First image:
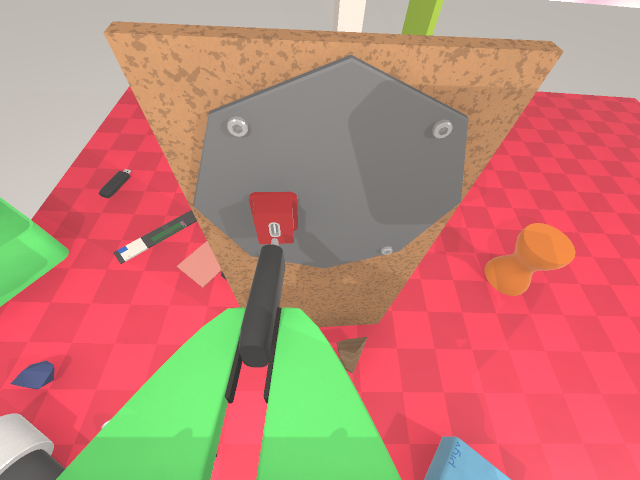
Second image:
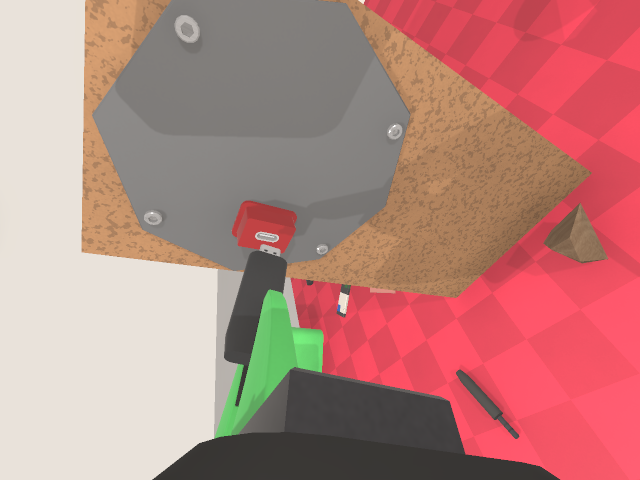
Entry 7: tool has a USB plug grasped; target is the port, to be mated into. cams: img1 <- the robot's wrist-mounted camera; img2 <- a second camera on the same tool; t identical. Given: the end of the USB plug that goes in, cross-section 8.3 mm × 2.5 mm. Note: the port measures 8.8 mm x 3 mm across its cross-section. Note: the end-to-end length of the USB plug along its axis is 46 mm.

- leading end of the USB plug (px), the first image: [275, 245]
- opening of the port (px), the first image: [274, 230]
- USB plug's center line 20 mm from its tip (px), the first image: [268, 284]
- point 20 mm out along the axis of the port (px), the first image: [273, 273]
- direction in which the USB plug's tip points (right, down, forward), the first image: [0.00, -0.66, 0.76]
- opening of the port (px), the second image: [267, 237]
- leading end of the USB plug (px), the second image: [270, 248]
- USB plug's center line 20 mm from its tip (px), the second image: [262, 287]
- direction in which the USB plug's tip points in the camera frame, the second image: [0.00, -0.66, 0.76]
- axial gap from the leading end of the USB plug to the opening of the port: 8 mm
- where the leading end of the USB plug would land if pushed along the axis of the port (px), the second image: [268, 236]
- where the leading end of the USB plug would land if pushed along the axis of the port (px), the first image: [276, 230]
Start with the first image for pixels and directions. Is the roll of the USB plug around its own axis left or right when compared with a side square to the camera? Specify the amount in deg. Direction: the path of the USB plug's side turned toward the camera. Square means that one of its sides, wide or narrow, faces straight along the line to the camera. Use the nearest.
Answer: 15 deg left
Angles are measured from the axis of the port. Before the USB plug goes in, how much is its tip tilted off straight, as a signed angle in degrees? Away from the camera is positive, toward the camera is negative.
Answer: +14°
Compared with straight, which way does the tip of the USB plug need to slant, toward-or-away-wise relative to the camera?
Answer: Toward the camera
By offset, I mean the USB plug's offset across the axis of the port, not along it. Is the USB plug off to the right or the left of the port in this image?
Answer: The right
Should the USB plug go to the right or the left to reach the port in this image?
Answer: The left
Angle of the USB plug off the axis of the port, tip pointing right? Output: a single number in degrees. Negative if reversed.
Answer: +7
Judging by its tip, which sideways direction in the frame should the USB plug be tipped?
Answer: Left
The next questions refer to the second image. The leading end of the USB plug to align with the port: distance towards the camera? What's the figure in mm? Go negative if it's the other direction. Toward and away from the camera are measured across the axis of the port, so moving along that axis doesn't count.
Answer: 0
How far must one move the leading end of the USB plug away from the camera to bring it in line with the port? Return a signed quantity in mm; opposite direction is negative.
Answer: 0
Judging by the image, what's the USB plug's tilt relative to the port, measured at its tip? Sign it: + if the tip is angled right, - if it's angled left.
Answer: 16°
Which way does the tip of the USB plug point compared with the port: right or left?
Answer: Right
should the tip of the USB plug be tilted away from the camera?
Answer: no
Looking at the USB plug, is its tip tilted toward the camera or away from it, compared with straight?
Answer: away
